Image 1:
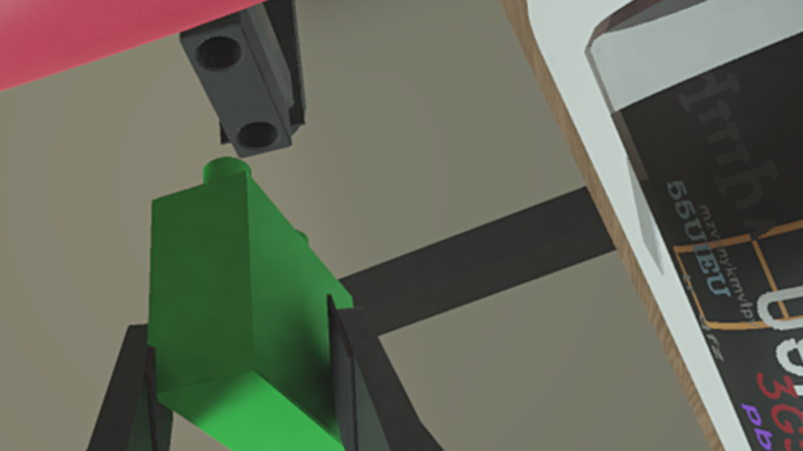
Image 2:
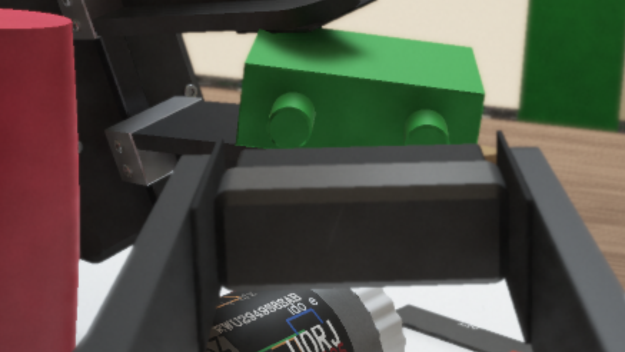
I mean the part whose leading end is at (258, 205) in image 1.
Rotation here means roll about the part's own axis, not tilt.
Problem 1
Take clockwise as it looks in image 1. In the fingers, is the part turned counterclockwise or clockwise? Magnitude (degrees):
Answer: Counterclockwise, 23.7°

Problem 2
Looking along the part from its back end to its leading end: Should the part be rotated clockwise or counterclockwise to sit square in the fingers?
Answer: Clockwise

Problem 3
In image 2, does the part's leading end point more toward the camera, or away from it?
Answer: Toward
